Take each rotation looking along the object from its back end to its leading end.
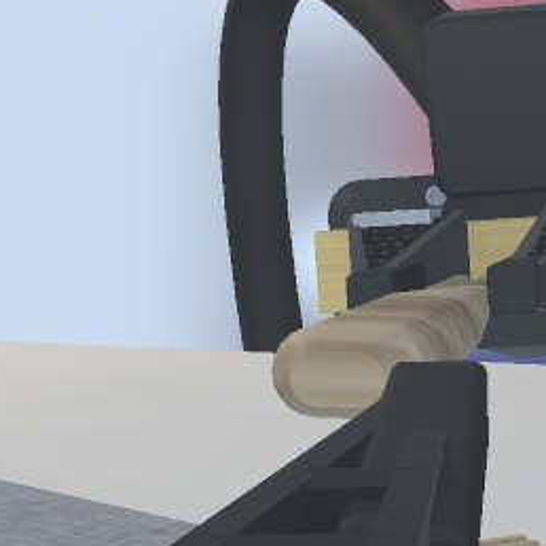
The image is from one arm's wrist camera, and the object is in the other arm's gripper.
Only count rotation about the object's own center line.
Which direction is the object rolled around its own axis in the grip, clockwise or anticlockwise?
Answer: Anticlockwise
